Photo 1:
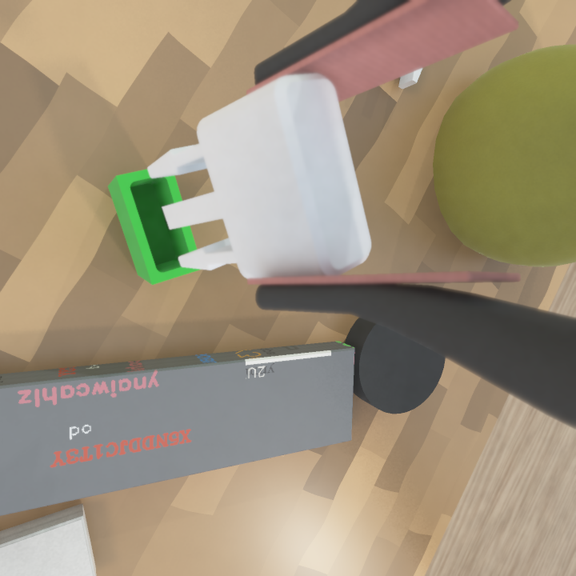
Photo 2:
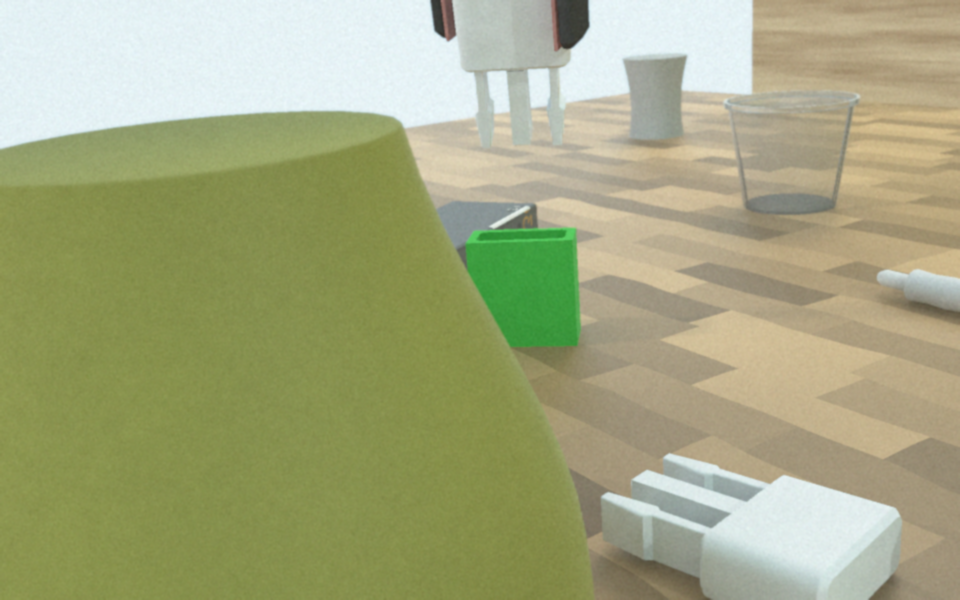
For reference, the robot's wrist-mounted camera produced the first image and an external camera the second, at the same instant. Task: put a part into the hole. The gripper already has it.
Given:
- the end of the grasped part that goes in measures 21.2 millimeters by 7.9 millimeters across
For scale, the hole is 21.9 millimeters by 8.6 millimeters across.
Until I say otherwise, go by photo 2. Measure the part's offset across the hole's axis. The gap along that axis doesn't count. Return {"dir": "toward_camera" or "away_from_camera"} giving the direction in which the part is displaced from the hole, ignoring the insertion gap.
{"dir": "toward_camera"}
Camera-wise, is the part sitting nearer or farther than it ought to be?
nearer
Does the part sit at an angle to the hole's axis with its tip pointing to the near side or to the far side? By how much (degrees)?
18° to the far side
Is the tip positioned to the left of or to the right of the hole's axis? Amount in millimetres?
2 mm right
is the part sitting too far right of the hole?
yes
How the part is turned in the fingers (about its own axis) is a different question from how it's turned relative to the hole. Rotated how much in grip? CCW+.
+21°
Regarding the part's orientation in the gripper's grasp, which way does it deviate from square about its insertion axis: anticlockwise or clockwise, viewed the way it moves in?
Anticlockwise
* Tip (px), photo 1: [182, 213]
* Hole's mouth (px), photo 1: [161, 224]
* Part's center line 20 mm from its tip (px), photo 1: [245, 197]
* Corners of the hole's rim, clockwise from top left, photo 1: [128, 182], [165, 174], [192, 263], [158, 274]
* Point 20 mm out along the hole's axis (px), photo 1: [179, 223]
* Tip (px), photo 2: [523, 138]
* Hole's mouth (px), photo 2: [521, 235]
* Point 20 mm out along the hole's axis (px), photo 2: [516, 154]
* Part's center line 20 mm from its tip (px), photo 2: [516, 59]
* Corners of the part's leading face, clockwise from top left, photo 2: [485, 133], [563, 129], [562, 144], [481, 148]
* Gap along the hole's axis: 24 mm
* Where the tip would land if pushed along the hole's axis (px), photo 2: [528, 235]
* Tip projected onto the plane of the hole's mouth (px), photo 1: [160, 216]
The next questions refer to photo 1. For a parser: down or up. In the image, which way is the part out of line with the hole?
up
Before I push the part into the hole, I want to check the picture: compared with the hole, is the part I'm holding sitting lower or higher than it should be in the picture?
higher
